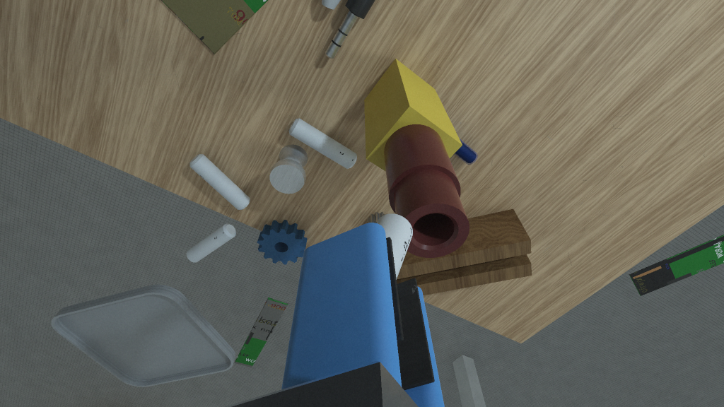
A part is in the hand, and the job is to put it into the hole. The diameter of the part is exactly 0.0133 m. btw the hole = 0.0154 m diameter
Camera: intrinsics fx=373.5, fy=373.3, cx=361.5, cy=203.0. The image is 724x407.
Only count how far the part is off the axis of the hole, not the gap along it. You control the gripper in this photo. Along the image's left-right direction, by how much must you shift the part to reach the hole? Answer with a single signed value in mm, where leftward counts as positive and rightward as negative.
-13.1 mm
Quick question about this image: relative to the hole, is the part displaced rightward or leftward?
It's displaced leftward.
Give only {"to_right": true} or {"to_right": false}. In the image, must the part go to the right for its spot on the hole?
{"to_right": true}
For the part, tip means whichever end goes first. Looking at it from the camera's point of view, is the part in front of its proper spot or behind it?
front
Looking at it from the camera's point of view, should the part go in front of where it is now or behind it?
behind
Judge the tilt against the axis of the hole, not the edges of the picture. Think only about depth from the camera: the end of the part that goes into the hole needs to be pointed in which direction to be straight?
Toward the camera
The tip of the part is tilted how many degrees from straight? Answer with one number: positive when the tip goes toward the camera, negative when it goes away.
-11°
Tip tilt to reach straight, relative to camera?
11° toward the camera.
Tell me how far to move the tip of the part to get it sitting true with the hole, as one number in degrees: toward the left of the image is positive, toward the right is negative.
16°
